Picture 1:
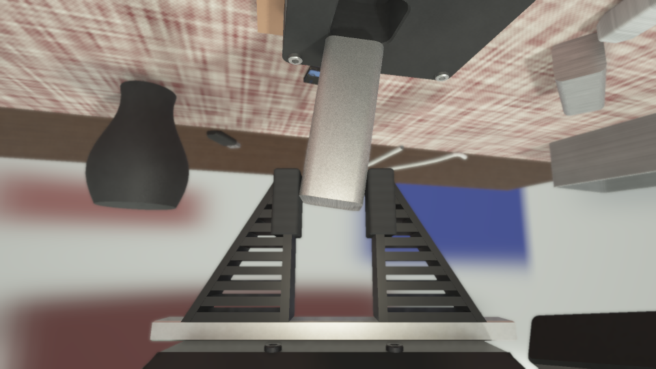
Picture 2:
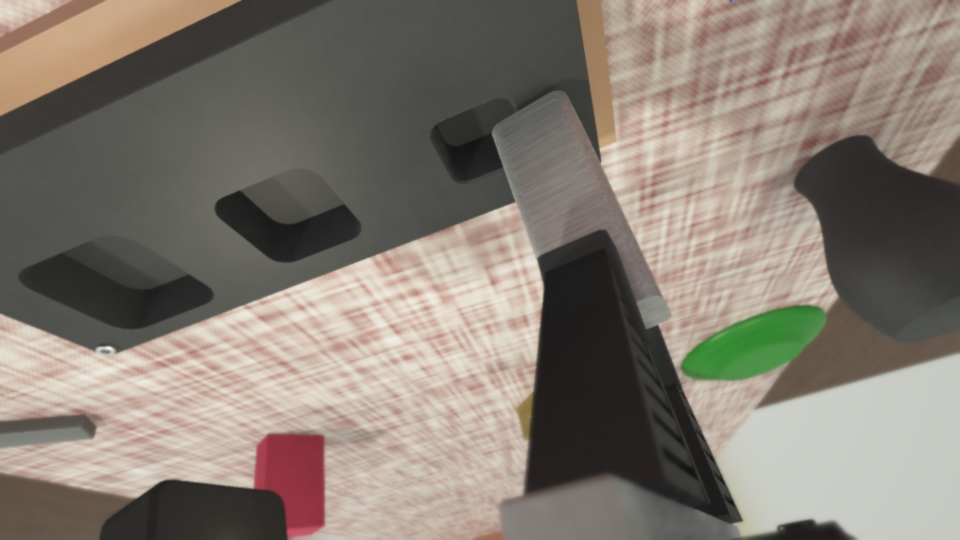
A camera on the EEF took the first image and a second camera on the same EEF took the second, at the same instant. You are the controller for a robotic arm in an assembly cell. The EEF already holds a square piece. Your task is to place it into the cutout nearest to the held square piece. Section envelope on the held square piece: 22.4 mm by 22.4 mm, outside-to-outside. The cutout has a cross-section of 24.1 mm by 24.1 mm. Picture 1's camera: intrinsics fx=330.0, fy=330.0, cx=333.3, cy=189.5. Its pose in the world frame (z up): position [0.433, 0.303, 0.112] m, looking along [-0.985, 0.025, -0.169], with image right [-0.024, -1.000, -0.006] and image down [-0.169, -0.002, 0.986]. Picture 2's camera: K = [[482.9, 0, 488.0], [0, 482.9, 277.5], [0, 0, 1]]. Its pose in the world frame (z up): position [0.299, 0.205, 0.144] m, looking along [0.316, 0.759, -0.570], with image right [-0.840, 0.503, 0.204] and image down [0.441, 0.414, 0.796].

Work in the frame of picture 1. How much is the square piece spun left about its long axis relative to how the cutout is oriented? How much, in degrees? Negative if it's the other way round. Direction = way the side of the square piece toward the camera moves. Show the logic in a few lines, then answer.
Across its tip, its midline runs from (325, 52) to (381, 59)
Matched to the cutout, that would run from (326, 49) to (379, 63)
So it's rolled about 12° left
So: +12
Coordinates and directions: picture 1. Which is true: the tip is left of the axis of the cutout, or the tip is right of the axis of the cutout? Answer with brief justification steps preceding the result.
Tip at (353, 56), cutout at (367, 22)
Gap along the axis ≈ 3.3 mm
Pushed straight in, it lands at (353, 48)
Its miss has a component of 14.0 px left
Scale that way ≈ 2.64 px/mm
Offset = 14.0 / 2.64 = 5.3 mm
So: Left
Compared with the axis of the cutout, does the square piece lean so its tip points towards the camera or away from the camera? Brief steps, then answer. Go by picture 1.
If it were straight, the square piece would be seen about 58° from end-on
It's seen about 57° from end-on
Its rear end leans 58 - 57 = 1° towards the camera, so its tip points away from the camera
So: Away
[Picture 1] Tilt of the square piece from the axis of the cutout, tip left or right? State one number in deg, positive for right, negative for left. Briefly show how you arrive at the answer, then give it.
Tip at (353, 56)
50 mm back along its center line: (335, 175)
If it were straight, that would be at (353, 177)
The difference has a component of 18.4 px left
At about 2.67 px/mm, that's 18.4 / 2.67 = 6.9 mm
Its rear end leans asin(6.9 / 50) = 8° that way, so its tip points right
So: +8
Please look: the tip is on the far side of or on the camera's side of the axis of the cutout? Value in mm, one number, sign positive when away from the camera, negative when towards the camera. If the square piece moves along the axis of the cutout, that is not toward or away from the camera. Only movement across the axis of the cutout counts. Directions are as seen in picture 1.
+15.5
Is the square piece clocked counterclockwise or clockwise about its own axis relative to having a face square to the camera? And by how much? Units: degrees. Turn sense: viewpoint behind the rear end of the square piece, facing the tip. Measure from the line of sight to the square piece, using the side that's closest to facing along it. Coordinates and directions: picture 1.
Counterclockwise, 2°
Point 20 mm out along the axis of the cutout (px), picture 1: (367, 74)
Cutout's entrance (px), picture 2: (482, 144)
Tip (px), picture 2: (539, 131)
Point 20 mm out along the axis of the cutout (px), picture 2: (496, 192)
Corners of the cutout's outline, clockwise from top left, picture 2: (427, 128), (510, 94), (530, 158), (458, 186)
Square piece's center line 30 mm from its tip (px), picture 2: (574, 217)
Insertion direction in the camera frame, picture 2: [-0.20, -0.80, 0.57]
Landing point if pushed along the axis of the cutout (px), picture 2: (536, 124)
